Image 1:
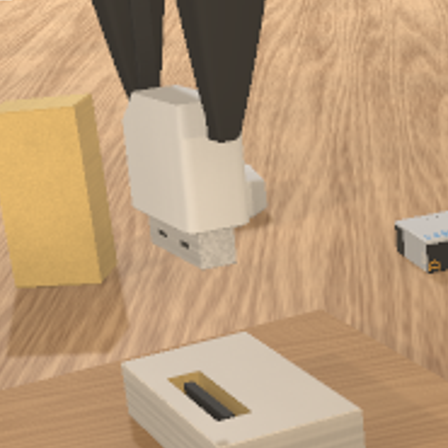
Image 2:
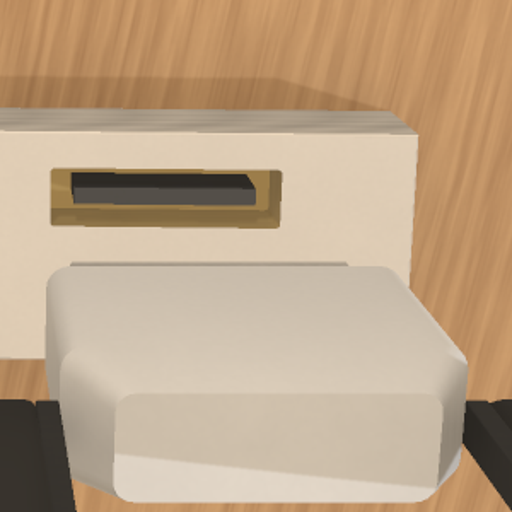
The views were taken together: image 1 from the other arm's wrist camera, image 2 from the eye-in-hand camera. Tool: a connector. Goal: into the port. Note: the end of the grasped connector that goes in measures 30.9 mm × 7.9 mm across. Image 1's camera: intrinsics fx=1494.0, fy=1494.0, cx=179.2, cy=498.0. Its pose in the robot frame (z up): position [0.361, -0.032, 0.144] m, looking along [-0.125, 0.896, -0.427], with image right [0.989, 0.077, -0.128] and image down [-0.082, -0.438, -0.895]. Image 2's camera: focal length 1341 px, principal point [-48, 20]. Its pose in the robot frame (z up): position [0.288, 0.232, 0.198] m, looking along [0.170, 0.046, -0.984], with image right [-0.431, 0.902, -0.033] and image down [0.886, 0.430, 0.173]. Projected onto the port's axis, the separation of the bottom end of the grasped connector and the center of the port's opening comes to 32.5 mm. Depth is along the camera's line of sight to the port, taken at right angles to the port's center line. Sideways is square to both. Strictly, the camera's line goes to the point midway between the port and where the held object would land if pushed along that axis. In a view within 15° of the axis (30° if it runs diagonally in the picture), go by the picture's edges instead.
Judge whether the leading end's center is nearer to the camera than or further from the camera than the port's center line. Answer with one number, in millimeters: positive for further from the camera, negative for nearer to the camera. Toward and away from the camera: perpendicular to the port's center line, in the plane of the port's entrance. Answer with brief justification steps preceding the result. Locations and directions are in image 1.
Image 1: leading end at [192, 252], port at [207, 394]
Image 2: leading end at [207, 293], port at [165, 198]
Let g be the gap along the axis, d the offset away from image 1's camera, and s the offset to the right in image 1
s ≈ 0.6 mm
In image 1 it looks 30.6 mm out along the axis: 0.93 g + 0.37 d = 30.6
In image 2 it looks 0.3 mm across the axis (right is positive): 0.74 d - 0.67 s = 0.3
Solving: g = 32.5 mm, d = 0.9 mm
=> 0.9
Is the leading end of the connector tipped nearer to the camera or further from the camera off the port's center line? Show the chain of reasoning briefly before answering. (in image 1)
If it were straight, the connector would be seen about 74° from end-on
It's seen about 76° from end-on
Its tail end leans 76 - 74 = 2° further from the camera, so its leading end points nearer to the camera
=> Nearer
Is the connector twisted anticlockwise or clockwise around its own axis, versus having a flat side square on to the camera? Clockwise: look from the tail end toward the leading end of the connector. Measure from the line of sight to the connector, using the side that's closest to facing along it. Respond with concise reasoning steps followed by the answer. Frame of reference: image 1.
Across its leading end, its midline runs from [175, 256] to [209, 249]
Square to the camera, that would run from [174, 254] to [210, 250]
So it's rolled about 20° anticlockwise
=> Anticlockwise
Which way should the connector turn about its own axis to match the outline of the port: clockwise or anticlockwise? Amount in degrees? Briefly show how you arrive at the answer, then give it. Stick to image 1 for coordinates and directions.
Across its leading end, its midline runs from [175, 256] to [209, 249]
Matched to the port, that would run from [175, 256] to [209, 249]
So it's rolled about 0°
=> 0°
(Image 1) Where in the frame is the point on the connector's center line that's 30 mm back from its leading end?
[177, 110]
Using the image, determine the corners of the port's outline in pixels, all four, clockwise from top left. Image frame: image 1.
[166, 379], [199, 370], [252, 412], [217, 421]
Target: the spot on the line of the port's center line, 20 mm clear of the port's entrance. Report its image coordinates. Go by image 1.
[196, 309]
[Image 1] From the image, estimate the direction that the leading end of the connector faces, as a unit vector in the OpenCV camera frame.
[0.10, 0.92, 0.39]
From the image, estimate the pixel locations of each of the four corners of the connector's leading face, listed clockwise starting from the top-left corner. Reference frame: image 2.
[70, 260], [347, 260], [342, 326], [68, 326]
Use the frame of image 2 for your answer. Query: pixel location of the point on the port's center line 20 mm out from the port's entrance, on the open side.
[185, 248]
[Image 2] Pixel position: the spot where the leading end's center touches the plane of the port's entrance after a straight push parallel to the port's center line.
[170, 204]
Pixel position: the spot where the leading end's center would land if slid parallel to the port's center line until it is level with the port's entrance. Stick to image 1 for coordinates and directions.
[210, 393]
